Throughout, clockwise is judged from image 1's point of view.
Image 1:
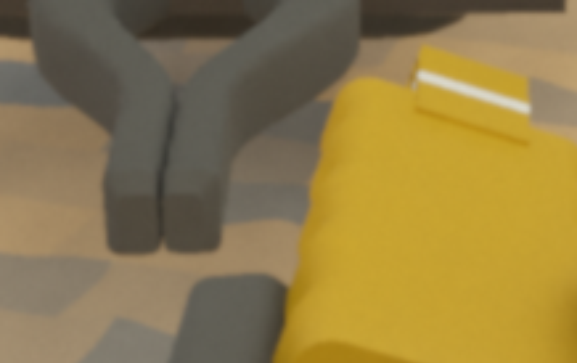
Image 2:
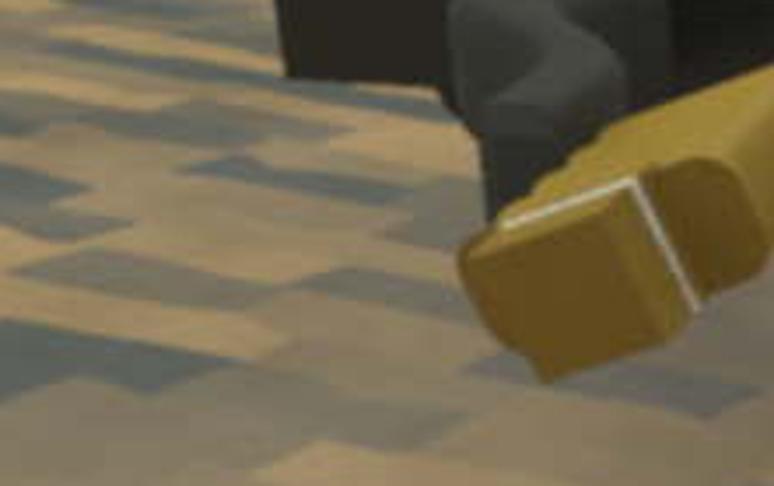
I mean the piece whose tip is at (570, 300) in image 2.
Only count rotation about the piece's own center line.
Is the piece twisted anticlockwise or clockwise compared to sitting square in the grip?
clockwise
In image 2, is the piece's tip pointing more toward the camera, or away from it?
toward
